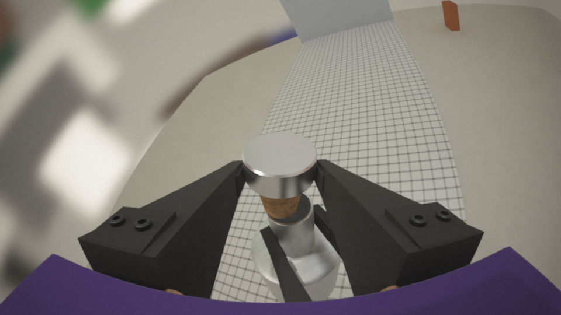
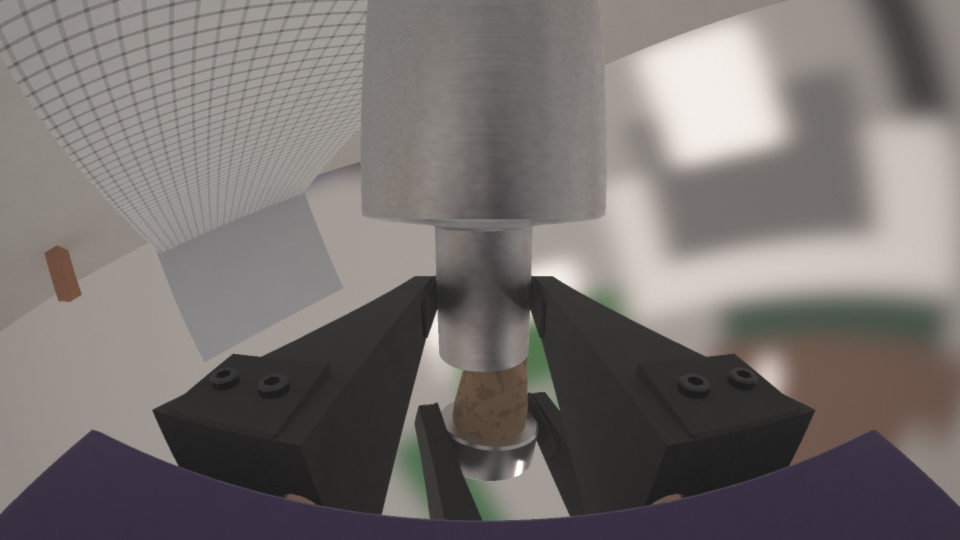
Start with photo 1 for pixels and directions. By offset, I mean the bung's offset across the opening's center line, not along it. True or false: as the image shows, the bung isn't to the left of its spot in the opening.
False

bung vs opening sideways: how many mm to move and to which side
5.9 mm, right

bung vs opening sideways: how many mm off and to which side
5.9 mm, left

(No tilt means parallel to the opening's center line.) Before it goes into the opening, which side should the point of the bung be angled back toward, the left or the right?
It should be angled back toward the right.

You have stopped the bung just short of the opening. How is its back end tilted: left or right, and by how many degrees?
Right, 7°

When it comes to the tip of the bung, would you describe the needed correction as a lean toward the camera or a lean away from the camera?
Toward

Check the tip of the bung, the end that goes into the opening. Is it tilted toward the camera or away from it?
Away from it
